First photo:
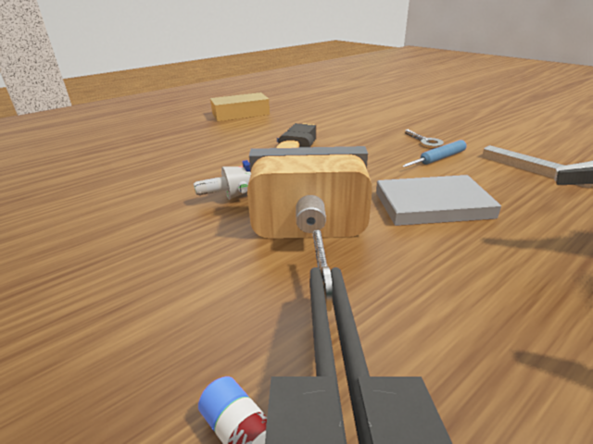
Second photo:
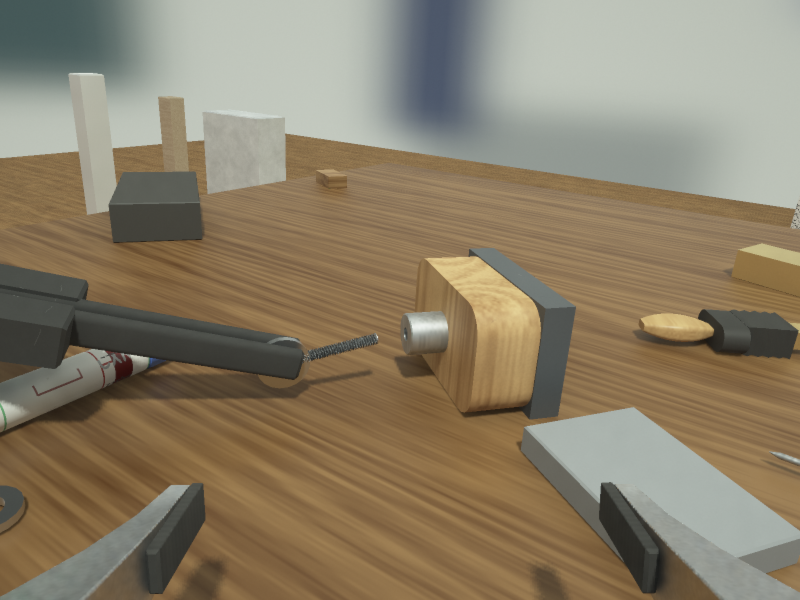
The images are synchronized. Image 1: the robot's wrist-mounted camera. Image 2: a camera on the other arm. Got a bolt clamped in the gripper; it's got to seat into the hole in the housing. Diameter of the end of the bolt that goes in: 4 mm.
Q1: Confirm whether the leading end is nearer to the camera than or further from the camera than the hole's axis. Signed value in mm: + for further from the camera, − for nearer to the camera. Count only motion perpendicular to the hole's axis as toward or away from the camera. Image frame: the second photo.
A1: -2.2
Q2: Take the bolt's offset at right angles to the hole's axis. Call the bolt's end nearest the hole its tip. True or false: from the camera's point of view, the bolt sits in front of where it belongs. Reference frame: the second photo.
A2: True
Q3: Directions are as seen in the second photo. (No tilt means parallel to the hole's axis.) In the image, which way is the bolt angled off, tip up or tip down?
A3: Tip up
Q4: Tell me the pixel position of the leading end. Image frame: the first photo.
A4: (316, 233)
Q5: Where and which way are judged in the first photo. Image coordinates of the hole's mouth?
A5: (310, 221)
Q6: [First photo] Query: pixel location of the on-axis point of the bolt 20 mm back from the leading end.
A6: (322, 266)
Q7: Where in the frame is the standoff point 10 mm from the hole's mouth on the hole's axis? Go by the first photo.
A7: (311, 232)
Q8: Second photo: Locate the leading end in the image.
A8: (376, 338)
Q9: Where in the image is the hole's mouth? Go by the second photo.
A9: (405, 334)
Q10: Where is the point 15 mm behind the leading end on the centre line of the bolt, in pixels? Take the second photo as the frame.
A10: (333, 349)
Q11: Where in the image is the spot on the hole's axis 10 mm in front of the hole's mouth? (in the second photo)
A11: (377, 336)
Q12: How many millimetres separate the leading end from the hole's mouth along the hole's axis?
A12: 10.6 mm
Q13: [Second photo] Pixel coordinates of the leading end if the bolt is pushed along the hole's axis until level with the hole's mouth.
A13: (407, 336)
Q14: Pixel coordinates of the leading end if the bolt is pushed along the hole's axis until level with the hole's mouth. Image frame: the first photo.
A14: (315, 220)
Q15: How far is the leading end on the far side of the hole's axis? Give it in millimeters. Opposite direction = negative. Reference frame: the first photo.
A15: -0.1
